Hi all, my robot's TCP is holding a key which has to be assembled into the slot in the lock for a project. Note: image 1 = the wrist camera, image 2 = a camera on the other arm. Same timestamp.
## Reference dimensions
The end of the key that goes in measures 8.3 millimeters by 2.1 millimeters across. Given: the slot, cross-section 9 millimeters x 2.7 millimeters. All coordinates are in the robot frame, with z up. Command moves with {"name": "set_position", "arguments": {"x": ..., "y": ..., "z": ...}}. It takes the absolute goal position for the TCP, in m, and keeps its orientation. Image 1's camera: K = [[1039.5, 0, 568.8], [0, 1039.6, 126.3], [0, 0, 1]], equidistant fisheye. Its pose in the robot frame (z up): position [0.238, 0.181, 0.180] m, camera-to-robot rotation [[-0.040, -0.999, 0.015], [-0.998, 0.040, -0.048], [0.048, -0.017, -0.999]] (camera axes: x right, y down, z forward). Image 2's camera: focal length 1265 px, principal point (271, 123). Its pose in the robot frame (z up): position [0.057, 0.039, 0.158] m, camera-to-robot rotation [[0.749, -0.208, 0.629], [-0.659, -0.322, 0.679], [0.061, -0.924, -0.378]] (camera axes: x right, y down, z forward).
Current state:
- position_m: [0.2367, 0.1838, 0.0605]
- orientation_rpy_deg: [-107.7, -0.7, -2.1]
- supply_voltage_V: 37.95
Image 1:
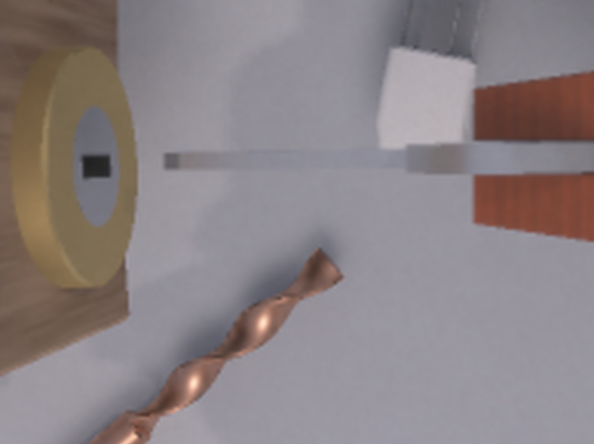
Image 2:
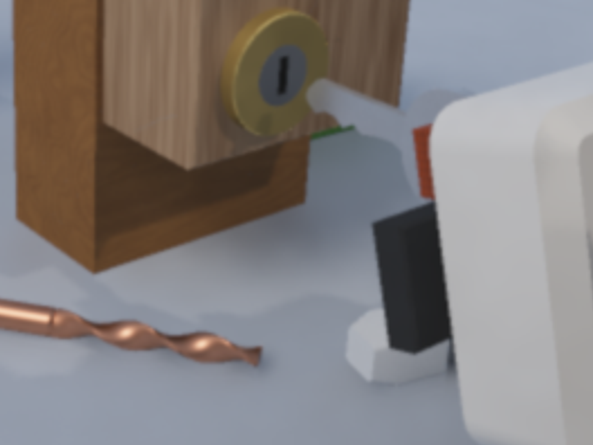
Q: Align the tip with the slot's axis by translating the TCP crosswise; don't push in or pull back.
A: {"name": "set_position", "arguments": {"x": 0.2364, "y": 0.1838, "z": 0.0620}}
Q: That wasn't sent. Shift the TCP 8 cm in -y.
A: {"name": "set_position", "arguments": {"x": 0.2367, "y": 0.1038, "z": 0.0605}}
